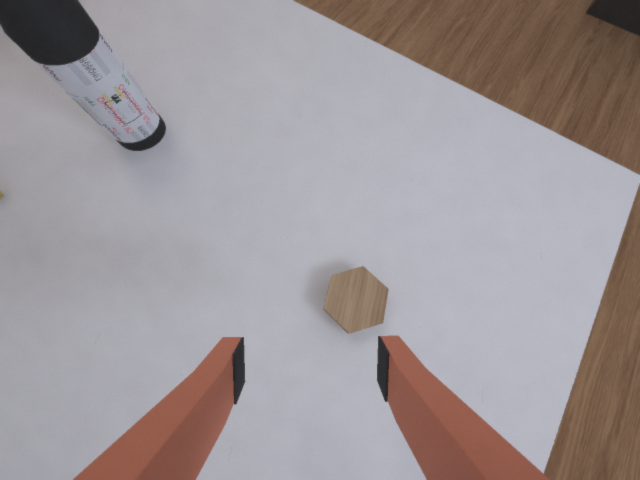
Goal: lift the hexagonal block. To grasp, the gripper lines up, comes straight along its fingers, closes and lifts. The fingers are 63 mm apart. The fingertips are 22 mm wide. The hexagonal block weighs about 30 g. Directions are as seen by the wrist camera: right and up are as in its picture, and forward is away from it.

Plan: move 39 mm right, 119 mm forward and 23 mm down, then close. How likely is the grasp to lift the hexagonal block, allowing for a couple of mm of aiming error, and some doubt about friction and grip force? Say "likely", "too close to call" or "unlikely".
too close to call
